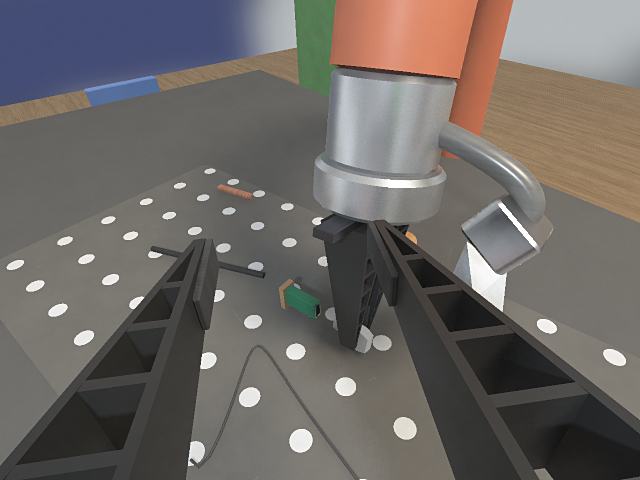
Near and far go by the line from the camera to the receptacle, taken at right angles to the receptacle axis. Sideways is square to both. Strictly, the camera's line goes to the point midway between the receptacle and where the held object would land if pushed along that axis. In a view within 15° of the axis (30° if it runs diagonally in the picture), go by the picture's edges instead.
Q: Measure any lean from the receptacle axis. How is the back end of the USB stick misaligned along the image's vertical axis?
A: Tilted down
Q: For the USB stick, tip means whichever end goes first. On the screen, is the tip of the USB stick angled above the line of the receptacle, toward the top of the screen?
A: Yes
